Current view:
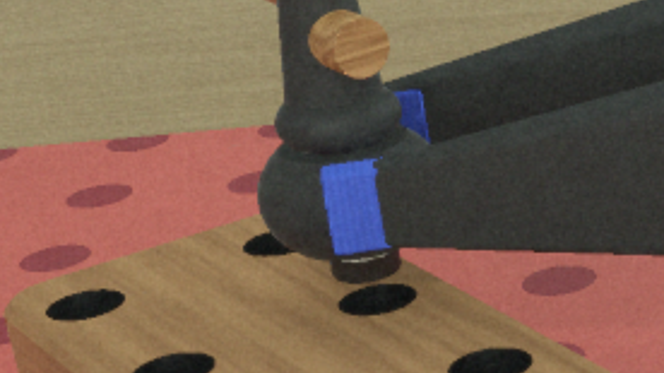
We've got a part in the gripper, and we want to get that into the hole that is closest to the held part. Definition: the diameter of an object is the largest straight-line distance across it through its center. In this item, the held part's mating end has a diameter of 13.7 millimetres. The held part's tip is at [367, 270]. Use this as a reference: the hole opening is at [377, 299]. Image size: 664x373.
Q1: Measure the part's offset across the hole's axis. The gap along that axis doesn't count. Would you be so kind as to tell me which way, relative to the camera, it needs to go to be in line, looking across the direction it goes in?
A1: Toward the camera

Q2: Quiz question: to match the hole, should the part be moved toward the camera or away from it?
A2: Toward it

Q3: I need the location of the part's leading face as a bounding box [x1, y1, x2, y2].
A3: [334, 258, 400, 283]

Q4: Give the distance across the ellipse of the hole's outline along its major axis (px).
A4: 80 px

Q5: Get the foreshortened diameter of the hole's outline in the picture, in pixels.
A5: 30 px

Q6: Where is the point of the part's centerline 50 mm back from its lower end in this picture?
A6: [321, 25]

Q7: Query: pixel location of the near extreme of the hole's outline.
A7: [380, 314]

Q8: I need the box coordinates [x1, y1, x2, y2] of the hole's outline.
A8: [338, 283, 417, 315]

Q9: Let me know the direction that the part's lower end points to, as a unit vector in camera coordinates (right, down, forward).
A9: [0.09, 0.90, 0.42]

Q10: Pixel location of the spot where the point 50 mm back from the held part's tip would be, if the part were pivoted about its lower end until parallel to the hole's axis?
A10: [322, 26]

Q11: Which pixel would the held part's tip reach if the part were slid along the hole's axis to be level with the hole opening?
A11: [371, 295]
